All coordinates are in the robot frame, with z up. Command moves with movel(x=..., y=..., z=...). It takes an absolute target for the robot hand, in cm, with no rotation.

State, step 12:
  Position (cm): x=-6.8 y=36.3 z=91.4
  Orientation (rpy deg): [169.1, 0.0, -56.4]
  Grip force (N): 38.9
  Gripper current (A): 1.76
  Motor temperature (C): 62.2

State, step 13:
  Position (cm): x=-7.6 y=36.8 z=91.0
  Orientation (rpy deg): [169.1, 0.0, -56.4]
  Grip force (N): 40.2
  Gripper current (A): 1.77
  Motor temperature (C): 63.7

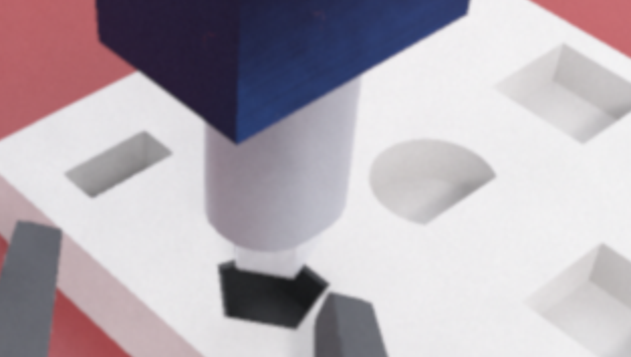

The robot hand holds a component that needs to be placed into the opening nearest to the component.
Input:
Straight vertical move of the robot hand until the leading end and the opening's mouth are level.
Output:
movel(x=-7.6, y=36.8, z=90.3)

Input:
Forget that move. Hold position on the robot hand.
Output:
movel(x=-7.6, y=36.8, z=91.0)

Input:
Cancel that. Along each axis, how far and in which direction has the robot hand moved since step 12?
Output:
x=-0.8 y=0.5 z=-0.4

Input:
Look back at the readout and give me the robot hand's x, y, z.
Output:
x=-7.6 y=36.8 z=91.0
